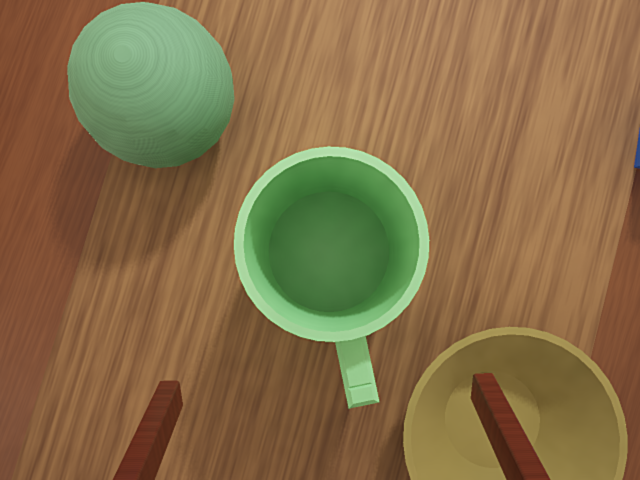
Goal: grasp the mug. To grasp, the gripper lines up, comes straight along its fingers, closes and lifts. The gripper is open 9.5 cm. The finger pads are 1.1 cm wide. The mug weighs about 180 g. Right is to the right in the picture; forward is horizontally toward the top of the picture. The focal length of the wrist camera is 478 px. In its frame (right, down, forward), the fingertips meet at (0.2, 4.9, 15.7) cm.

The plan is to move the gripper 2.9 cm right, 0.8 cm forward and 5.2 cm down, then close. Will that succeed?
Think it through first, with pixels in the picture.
Open fingertips: (283, 344) and (500, 339)
Their height above the table: 4.5 cm
Way in: clear.
The fingers overlap it by 3.1 cm from their tips.
Width at the pads: 1.7 cm
Once gripped, the pads press on it head-on.
Weight: about 180 g
Center of mass: (332, 262)
The pads can hold that.
Answer: Yes.
